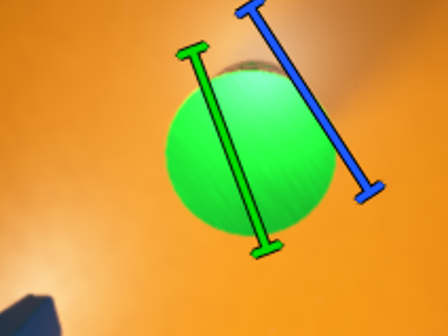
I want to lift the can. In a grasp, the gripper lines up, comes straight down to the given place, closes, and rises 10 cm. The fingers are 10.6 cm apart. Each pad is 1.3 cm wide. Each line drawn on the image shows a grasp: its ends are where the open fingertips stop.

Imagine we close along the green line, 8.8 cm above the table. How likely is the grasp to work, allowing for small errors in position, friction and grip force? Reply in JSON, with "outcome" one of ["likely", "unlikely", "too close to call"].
{"outcome": "likely"}
